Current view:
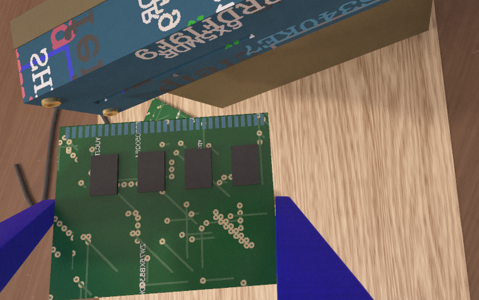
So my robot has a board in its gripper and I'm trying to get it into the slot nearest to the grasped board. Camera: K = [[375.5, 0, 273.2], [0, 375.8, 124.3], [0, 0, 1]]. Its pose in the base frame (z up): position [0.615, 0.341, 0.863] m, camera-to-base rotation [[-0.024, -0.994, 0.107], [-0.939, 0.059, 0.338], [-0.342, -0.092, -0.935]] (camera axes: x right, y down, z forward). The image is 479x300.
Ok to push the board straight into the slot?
Not yet. Tilt the board's rear end 11.5 degrees right, pivoting on its leading end. Roll it 21.1 degrees counterclockwise, as seen from its rear end. Move the board 4 mm right and 7 mm to the far side. Then push it straight in.

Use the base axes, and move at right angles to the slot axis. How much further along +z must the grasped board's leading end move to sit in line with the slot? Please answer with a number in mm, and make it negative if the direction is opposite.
-9

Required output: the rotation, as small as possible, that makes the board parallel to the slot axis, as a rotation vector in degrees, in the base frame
[2, -6, 10]

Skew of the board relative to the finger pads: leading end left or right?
left

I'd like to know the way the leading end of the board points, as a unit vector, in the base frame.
[0.99, 0.09, -0.10]

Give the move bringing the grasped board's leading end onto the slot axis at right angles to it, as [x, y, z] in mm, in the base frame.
[0.0, 0.2, -8.5]
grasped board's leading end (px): [165, 120]
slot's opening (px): [168, 71]
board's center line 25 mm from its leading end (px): [165, 201]
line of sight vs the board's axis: 75.1 degrees
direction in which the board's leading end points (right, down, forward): [-0.07, -0.97, 0.23]
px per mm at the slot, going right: 3.0
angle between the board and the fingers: 55.0 degrees
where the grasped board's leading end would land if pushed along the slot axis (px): [153, 65]
